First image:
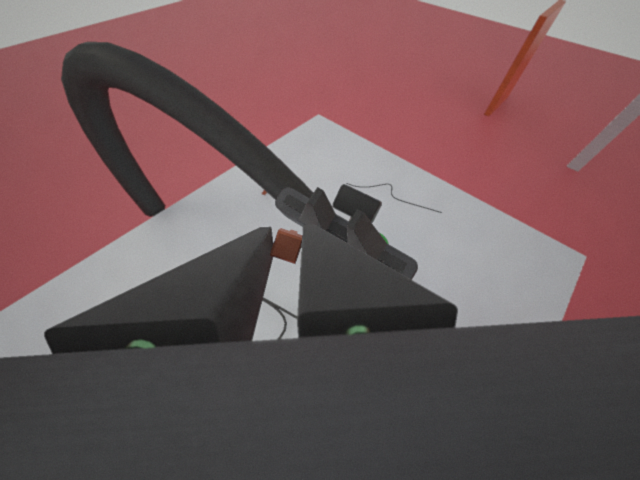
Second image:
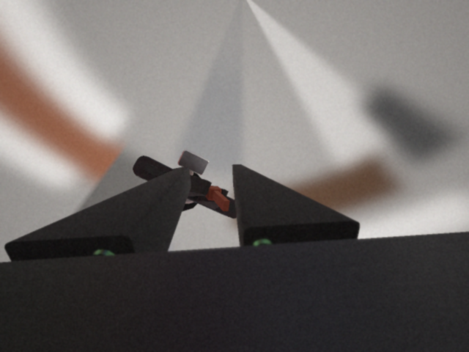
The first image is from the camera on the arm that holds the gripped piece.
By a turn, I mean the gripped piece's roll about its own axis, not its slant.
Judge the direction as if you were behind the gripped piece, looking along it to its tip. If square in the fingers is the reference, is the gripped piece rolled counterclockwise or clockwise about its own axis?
clockwise

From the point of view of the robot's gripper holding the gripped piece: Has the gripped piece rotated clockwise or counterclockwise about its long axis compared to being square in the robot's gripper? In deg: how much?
clockwise, 22 degrees

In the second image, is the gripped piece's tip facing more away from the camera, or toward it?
toward

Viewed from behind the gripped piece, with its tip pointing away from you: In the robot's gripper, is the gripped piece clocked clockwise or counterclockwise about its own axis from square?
clockwise

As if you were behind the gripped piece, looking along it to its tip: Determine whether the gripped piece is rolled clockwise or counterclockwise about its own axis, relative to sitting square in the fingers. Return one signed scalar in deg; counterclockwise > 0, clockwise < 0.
-22
